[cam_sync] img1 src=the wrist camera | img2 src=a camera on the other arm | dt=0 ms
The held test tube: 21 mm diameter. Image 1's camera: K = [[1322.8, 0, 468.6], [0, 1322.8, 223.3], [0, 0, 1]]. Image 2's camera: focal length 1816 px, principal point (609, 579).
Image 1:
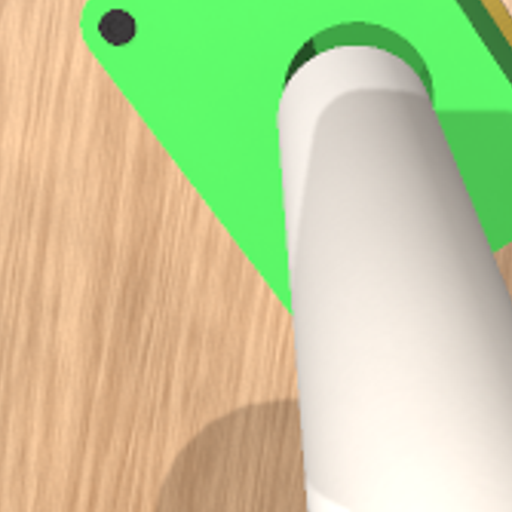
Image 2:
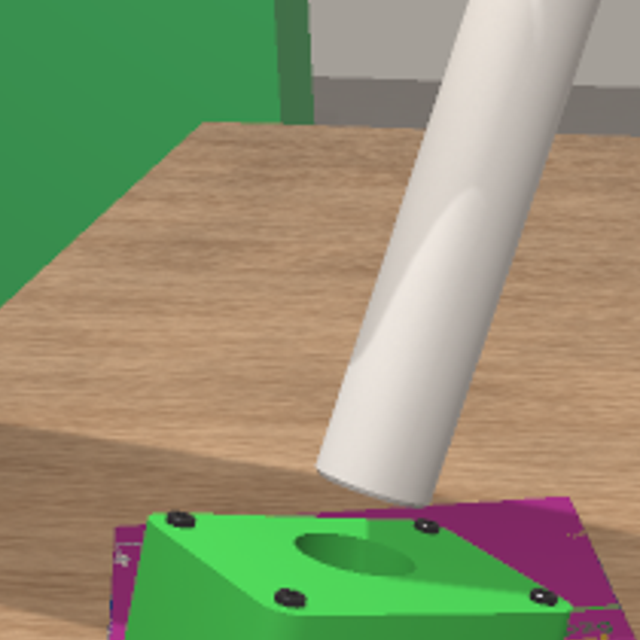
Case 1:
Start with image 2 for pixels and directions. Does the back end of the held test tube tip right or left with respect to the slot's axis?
right
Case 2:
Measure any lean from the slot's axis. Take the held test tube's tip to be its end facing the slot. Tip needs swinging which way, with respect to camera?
Away from the camera.
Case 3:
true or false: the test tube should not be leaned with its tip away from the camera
false
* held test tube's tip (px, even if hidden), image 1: (354, 117)
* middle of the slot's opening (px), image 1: (358, 96)
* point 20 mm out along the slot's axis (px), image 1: (350, 129)
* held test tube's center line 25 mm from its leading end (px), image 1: (371, 186)
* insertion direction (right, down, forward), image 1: [-0.03, -0.31, 0.95]
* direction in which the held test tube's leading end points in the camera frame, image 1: [-0.16, -0.40, 0.90]
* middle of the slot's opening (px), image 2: (355, 554)
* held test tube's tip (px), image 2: (371, 490)
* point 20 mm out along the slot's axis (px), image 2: (379, 446)
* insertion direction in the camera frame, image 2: [-0.25, 0.93, 0.26]
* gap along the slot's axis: 12.0 mm
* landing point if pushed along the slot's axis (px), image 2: (356, 554)
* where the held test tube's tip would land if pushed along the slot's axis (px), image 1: (359, 98)
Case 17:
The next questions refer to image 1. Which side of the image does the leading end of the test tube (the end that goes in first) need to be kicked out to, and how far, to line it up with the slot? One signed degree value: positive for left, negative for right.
-7°
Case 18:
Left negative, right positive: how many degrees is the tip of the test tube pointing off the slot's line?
-7°
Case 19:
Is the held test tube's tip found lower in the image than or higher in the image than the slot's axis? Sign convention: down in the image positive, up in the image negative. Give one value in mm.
0.2
